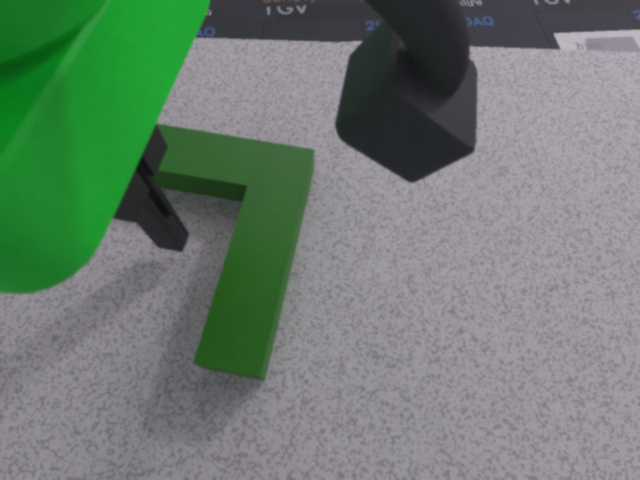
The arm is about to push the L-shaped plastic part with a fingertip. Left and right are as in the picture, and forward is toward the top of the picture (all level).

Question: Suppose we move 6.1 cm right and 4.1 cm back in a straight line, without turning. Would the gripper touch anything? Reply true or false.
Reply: true
